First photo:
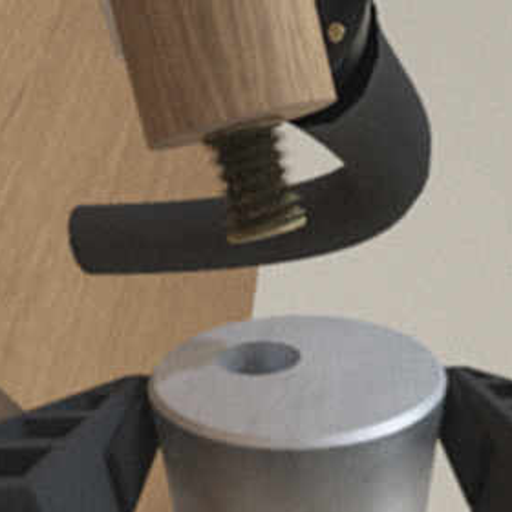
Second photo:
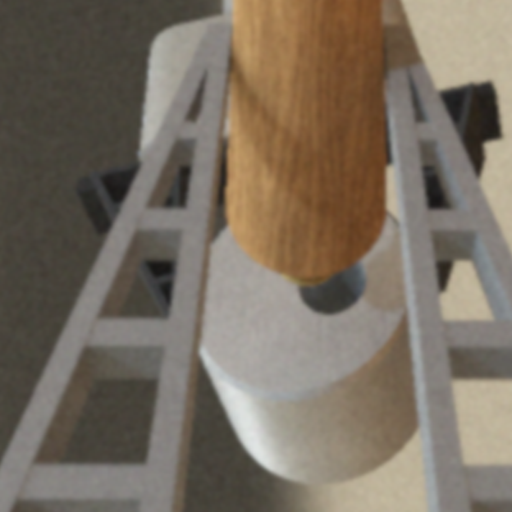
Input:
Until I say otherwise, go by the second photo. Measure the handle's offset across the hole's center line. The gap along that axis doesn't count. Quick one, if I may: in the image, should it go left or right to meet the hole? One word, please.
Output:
right

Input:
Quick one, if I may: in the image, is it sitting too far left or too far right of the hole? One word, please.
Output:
left

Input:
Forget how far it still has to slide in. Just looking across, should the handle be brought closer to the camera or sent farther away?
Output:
farther away

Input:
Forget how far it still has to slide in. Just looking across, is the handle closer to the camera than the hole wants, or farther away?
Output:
closer

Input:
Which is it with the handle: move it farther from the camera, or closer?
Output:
Move it farther from the camera, 7.8 mm.

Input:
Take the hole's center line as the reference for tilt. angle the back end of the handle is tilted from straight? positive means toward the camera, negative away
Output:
+6°

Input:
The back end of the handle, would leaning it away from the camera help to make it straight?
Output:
Yes

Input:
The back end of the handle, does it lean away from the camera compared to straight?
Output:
No

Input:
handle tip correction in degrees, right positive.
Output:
11

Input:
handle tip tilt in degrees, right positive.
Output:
-11

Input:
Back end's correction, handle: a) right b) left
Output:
b
